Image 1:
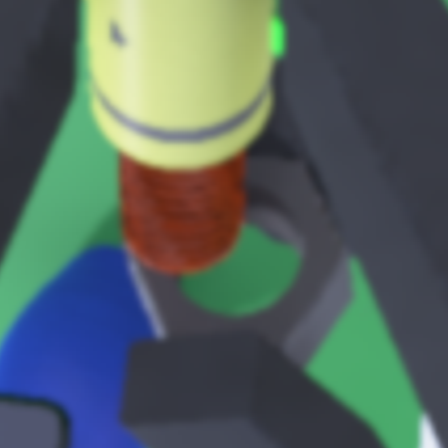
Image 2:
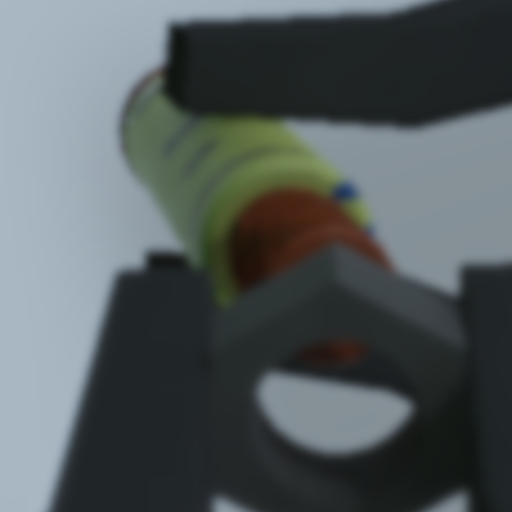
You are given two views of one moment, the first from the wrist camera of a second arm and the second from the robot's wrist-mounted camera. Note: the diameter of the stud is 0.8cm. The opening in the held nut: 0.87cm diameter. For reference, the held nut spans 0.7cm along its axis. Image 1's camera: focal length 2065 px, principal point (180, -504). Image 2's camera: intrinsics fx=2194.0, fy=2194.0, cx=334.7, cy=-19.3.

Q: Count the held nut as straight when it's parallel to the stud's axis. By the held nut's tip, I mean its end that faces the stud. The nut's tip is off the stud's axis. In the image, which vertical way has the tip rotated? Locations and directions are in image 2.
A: Up
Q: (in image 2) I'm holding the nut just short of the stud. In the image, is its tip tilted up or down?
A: Up
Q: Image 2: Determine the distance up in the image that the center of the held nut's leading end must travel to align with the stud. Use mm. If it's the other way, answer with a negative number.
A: 3.4
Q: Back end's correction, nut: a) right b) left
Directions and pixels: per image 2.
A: a
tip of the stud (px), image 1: (182, 221)
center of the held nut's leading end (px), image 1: (235, 247)
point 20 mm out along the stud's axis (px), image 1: (182, 393)
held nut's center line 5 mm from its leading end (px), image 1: (241, 277)
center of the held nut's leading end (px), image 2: (337, 374)
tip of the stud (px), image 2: (332, 298)
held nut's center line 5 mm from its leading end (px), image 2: (338, 409)
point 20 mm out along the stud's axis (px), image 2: (423, 405)
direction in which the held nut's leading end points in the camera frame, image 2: [-0.01, -0.19, 0.98]
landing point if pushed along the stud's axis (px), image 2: (327, 360)
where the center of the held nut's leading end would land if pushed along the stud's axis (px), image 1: (235, 222)
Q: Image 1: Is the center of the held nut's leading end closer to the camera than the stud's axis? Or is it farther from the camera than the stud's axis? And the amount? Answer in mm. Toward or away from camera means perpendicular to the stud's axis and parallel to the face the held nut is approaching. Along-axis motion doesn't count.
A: 0.0 mm
